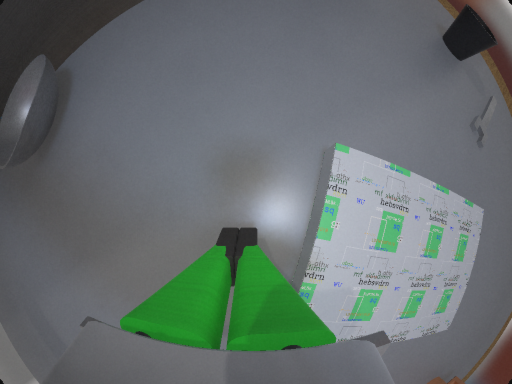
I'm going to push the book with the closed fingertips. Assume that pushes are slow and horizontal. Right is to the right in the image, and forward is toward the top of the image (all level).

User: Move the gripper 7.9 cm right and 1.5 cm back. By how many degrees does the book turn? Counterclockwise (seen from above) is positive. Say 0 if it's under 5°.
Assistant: 0

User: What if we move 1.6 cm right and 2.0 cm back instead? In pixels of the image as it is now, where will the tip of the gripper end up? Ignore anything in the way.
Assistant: (266, 272)

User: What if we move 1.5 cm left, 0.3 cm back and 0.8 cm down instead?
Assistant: (216, 241)

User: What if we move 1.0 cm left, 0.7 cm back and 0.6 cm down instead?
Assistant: (225, 249)

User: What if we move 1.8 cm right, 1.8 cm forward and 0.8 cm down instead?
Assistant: (271, 209)

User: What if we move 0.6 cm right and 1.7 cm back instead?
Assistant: (251, 269)
